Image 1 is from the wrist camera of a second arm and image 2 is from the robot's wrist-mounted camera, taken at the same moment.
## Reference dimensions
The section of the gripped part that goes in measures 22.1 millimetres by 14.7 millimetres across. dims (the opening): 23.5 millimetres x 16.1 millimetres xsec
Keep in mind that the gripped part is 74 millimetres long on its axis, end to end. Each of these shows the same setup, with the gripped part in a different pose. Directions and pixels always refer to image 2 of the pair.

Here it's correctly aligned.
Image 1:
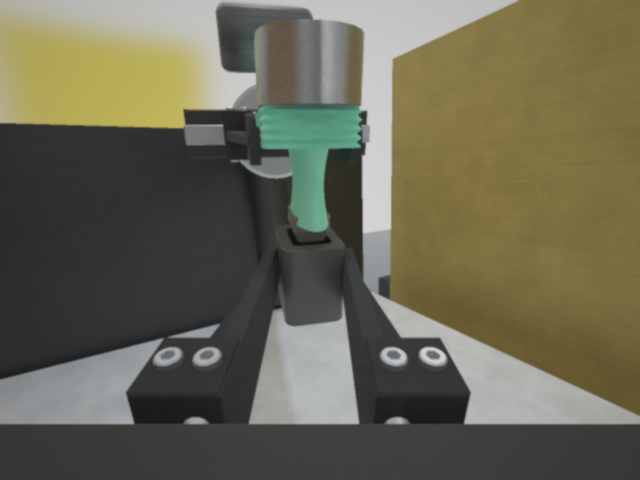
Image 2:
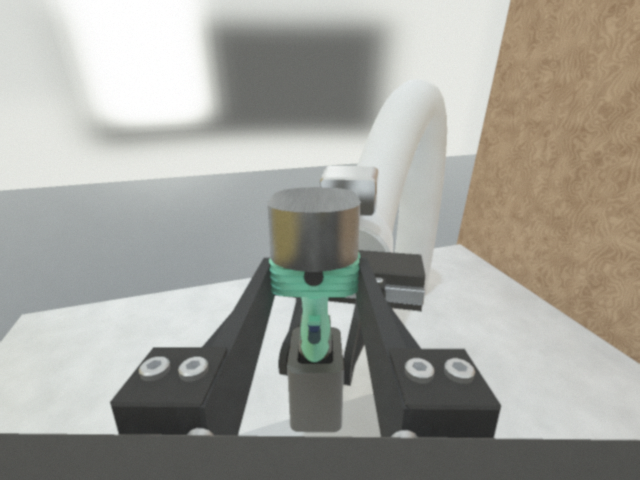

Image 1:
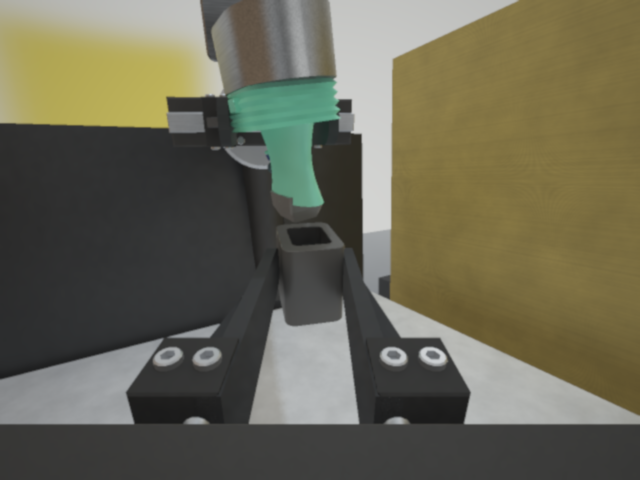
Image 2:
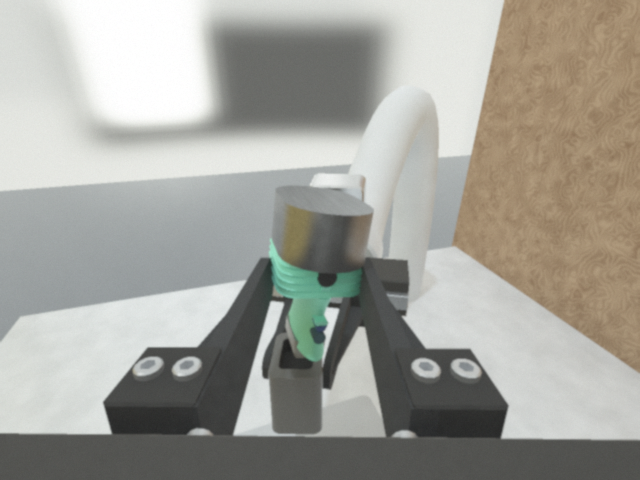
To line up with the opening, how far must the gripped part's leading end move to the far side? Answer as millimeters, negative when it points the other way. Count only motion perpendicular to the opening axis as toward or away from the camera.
+5.3

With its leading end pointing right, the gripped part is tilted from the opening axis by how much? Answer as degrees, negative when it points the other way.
-7

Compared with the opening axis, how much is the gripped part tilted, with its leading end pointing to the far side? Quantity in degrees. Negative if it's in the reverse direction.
+1
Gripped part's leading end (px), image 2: [302, 346]

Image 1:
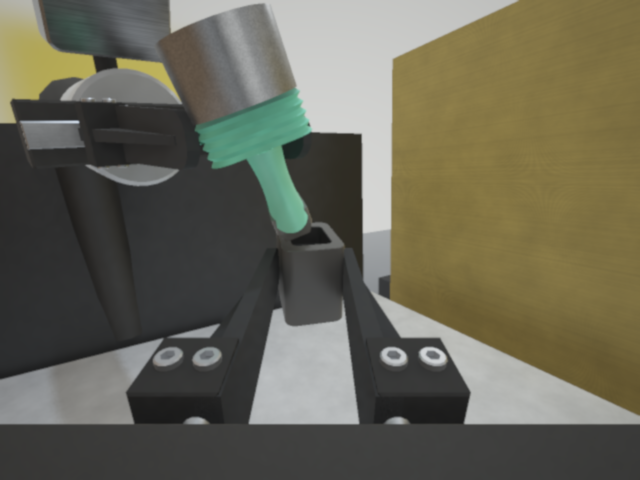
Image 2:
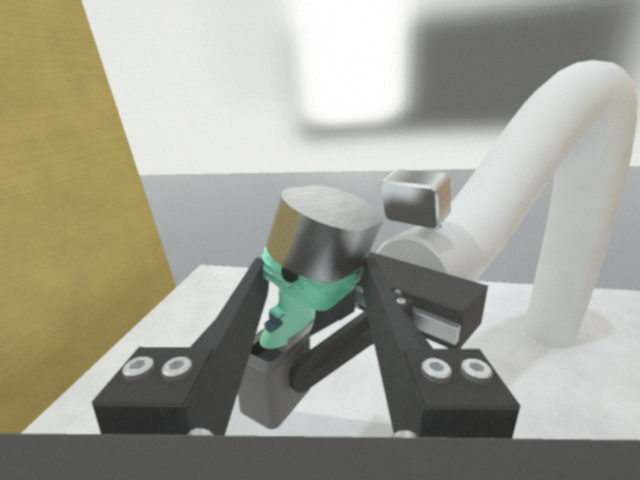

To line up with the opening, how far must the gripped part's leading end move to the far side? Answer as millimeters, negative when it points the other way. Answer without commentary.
+2.2

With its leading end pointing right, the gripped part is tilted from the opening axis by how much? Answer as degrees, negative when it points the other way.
-18

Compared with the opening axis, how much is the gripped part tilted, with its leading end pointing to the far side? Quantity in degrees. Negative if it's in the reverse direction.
+9
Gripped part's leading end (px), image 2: [285, 338]

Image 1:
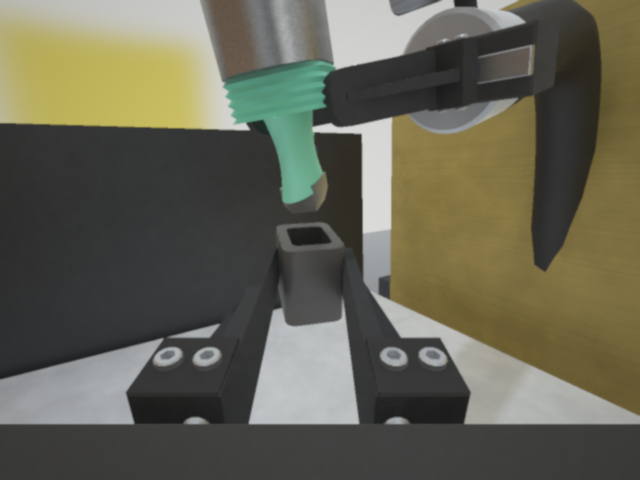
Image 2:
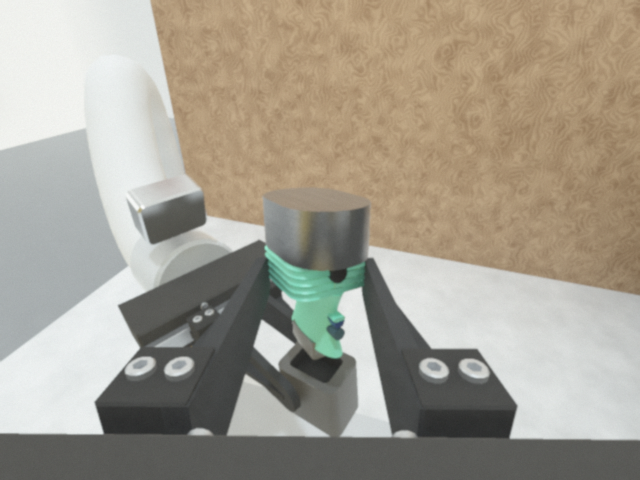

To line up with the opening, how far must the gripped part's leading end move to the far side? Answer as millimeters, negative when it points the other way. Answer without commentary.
+1.8

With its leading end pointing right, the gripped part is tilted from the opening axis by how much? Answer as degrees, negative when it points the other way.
-6

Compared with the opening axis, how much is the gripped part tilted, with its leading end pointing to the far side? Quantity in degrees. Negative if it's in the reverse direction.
-9
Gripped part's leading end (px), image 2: [315, 346]

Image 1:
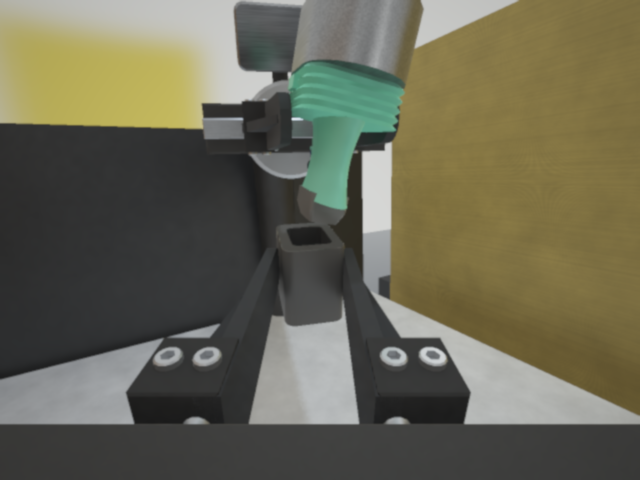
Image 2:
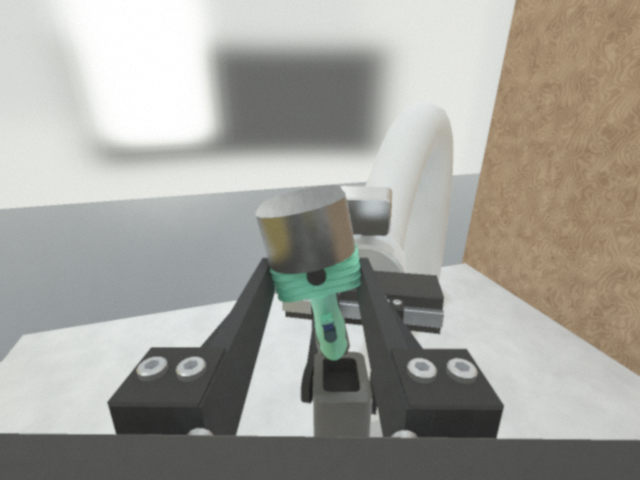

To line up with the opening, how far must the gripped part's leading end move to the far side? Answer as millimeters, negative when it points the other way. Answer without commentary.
-7.8

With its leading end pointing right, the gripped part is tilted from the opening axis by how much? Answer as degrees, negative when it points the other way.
+12

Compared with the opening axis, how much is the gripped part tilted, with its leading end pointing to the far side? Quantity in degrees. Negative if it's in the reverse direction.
+4
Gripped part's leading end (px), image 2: [334, 345]

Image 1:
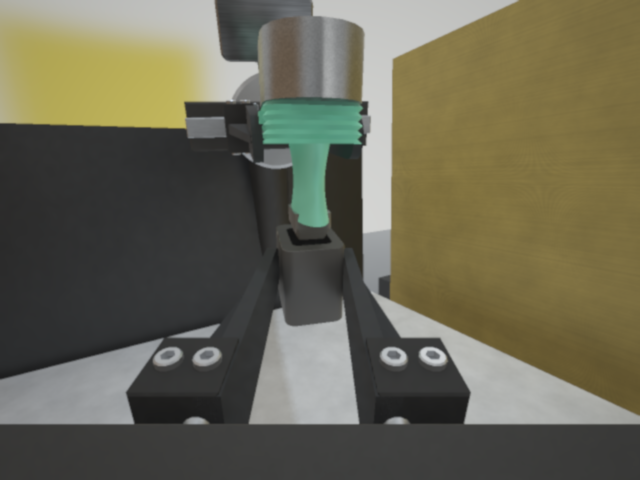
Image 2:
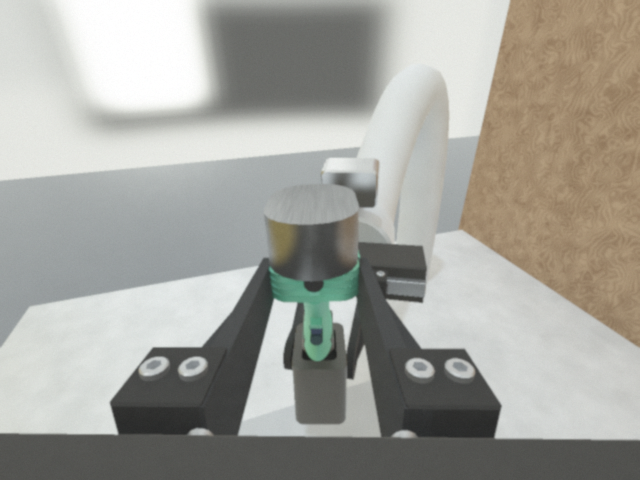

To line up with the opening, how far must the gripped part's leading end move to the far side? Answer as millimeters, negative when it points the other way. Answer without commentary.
-0.1

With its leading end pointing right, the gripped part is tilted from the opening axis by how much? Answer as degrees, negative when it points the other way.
+1

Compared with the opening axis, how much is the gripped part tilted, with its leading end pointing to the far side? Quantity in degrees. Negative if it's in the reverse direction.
+3
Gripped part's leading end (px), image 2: [318, 342]
